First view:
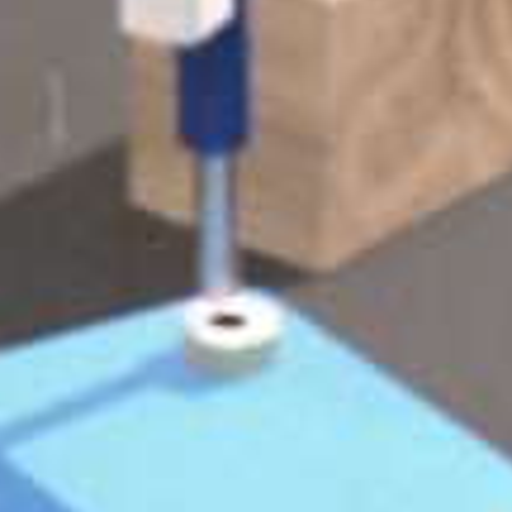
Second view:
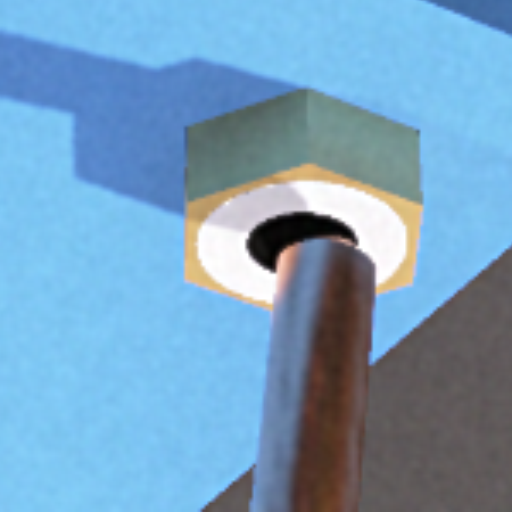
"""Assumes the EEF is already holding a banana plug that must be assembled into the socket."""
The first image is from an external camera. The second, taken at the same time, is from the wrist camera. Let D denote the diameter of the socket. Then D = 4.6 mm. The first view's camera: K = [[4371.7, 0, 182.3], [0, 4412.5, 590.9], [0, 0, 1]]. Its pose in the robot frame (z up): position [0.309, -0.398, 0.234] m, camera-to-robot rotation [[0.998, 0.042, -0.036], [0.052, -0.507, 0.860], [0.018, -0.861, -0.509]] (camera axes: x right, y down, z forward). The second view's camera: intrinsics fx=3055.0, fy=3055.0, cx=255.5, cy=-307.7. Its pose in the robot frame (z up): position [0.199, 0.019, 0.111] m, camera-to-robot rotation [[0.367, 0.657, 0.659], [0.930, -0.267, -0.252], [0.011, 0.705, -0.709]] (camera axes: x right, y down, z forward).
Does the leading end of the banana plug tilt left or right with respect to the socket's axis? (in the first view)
right

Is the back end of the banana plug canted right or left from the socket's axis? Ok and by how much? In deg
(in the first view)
left, 2.6°

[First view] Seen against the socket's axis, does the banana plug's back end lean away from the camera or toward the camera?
toward

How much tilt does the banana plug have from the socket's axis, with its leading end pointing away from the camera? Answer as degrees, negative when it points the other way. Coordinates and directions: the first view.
5.5

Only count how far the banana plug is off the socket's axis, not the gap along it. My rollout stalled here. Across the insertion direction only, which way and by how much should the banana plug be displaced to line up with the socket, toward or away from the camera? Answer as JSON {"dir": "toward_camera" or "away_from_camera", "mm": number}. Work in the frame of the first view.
{"dir": "toward_camera", "mm": 1.5}
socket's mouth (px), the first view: (228, 321)
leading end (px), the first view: (218, 298)
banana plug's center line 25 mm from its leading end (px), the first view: (212, 72)
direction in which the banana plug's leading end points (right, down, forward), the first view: [0.03, 0.81, 0.59]
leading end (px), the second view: (328, 256)
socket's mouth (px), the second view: (302, 243)
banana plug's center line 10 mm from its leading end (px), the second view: (307, 477)
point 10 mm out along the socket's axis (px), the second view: (307, 461)
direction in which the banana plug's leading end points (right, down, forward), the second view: [0.09, -0.70, 0.71]
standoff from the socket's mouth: 1.7 mm
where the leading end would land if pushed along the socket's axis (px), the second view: (327, 222)
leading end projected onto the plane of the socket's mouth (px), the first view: (218, 314)

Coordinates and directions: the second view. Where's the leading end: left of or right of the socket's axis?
right
